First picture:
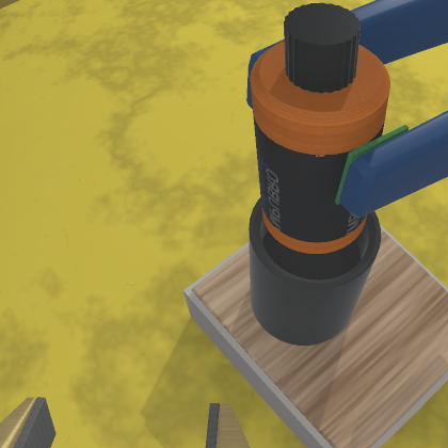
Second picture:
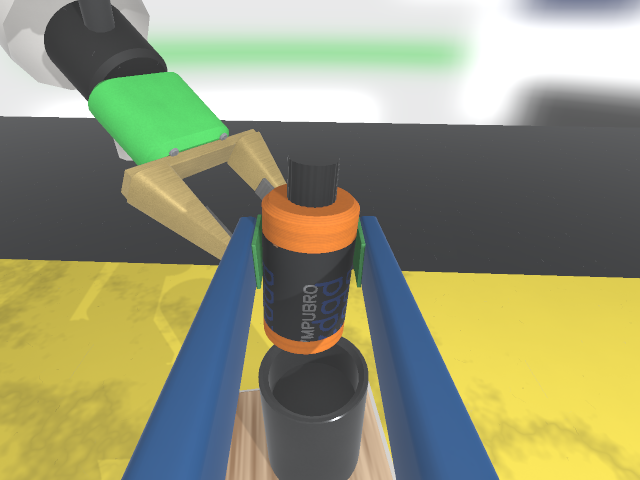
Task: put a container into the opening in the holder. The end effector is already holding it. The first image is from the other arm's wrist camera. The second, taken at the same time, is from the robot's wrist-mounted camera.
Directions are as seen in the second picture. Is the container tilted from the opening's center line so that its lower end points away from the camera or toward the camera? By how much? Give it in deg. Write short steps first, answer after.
If it were straight, the container would be seen about 44° from end-on
It's seen about 46° from end-on
Its top leans 46 - 44 = 2° away from the camera, so its lower end points toward the camera
Answer: 2° toward
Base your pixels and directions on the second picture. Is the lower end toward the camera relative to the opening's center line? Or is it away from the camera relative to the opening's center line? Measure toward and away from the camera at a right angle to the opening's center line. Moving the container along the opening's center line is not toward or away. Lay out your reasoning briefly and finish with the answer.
The second picture: lower end at [303, 327], opening at [313, 370]
The first picture: lower end at [314, 212], opening at [315, 227]
Let g be the gap along the axis, d the offset away from the second picture's camera, and s the offset to the right in the second picture
s ≈ -3.5 mm
In the second picture it looks 14.9 mm out along the axis: 0.61 g + 0.79 d + 0.02 s = 14.9
In the first picture it looks 4.0 mm out along the axis: 0.53 g - 0.62 d + 0.58 s = 4.0
Solving: g = 17.6 mm, d = 5.3 mm
Answer: Away
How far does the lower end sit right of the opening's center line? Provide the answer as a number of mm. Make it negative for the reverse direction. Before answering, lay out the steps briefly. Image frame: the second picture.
Lower end at [303, 327], opening at [313, 370]
Gap along the axis ≈ 17.6 mm
Pushed straight in, it lands at [304, 358]
Its miss has a component of 9.0 px left
Scale that way ≈ 2.56 px/mm
Offset = 9.0 / 2.56 = 3.5 mm
Answer: -3.5
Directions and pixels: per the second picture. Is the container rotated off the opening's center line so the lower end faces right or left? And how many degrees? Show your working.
Lower end at [303, 327]
50 mm back along its center line: [311, 203]
If it were straight, that would be at [300, 205]
The difference has a component of 10.3 px right
At about 3.37 px/mm, that's 10.3 / 3.37 = 3.1 mm
Its top leans asin(3.1 / 50) = 4° that way, so its lower end points left
Answer: 4° left
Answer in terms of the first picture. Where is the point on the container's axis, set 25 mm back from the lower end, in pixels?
[317, 154]
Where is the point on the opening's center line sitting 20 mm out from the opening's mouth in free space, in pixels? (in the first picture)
[322, 190]
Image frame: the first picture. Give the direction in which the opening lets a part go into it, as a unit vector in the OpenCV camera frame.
[0.00, 0.42, 0.91]
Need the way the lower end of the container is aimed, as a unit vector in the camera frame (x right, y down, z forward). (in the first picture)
[0.06, 0.45, 0.89]
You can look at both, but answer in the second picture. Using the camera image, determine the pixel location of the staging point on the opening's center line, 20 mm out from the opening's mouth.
[313, 333]
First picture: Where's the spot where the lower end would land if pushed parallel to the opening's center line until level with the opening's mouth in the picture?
[309, 243]
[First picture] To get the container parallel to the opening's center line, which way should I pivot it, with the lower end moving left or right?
Left
